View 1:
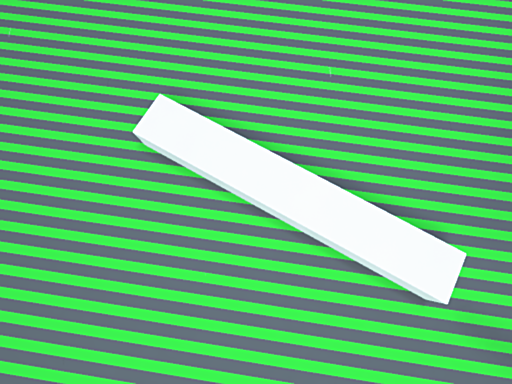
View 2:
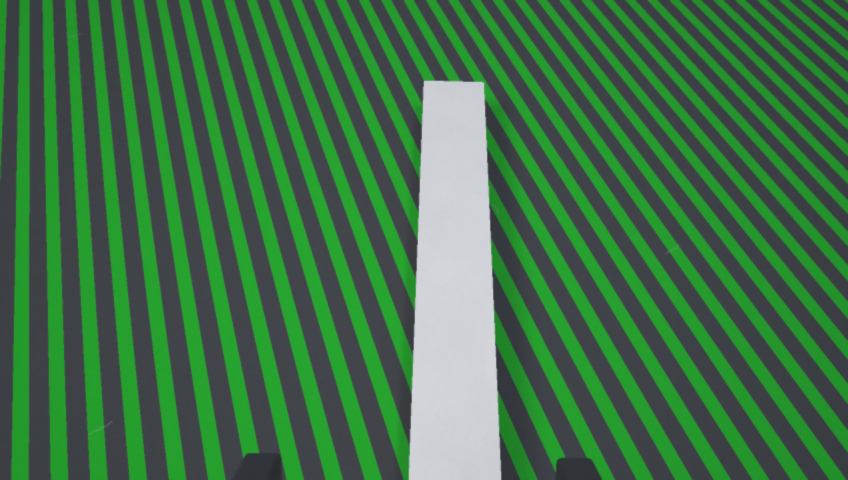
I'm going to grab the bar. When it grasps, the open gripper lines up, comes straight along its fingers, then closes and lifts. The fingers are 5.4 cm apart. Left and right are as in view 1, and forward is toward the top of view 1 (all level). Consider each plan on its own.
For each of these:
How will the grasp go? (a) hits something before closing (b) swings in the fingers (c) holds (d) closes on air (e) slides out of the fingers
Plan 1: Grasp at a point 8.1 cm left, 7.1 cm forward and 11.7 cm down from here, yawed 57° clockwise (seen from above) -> a
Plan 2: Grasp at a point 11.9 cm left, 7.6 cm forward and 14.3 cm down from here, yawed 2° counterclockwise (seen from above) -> a
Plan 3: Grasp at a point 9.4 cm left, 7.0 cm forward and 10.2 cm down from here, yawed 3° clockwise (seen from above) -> d
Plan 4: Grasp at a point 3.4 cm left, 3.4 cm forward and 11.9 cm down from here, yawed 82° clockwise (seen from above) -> a
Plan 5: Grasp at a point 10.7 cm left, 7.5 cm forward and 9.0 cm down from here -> d
